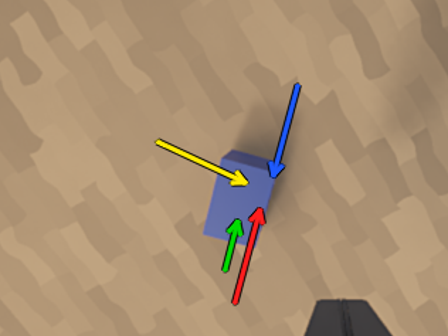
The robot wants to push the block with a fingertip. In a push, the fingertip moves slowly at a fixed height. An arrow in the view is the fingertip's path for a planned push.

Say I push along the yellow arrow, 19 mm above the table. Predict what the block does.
It slides, and turns clockwise by about 45° (seen from above).

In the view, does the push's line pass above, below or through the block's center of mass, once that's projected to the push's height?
Above it

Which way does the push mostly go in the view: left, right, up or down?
right
